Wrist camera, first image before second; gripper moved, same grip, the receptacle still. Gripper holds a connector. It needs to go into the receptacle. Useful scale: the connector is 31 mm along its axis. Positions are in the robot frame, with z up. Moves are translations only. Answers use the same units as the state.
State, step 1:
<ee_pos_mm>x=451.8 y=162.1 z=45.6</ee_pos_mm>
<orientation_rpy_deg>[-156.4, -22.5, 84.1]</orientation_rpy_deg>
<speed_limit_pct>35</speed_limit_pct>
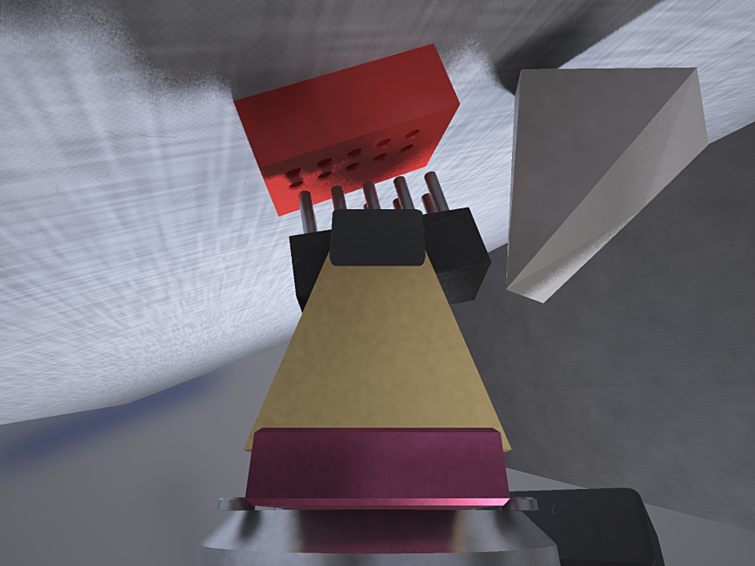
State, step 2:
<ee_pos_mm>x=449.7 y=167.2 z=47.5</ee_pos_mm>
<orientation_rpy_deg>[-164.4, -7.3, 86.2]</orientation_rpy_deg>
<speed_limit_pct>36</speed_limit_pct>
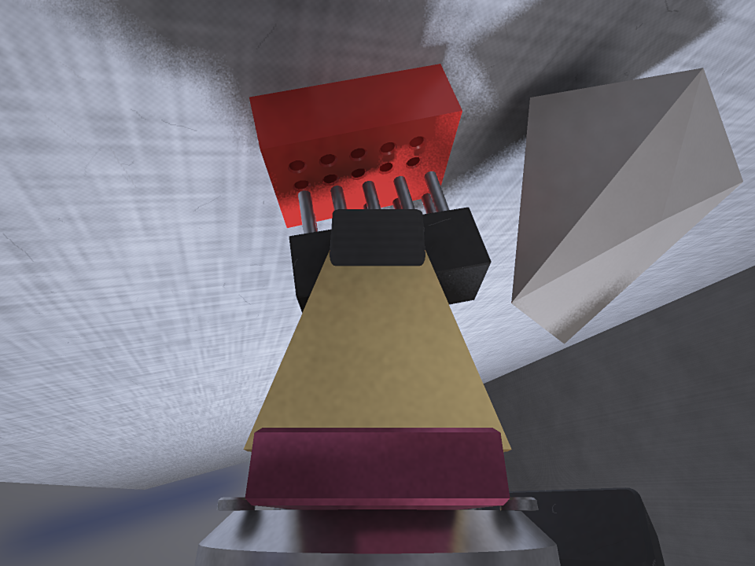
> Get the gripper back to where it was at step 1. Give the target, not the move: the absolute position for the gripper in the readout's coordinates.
x=451.8 y=162.1 z=45.6
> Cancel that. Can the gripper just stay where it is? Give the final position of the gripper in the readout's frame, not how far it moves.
x=449.7 y=167.2 z=47.5
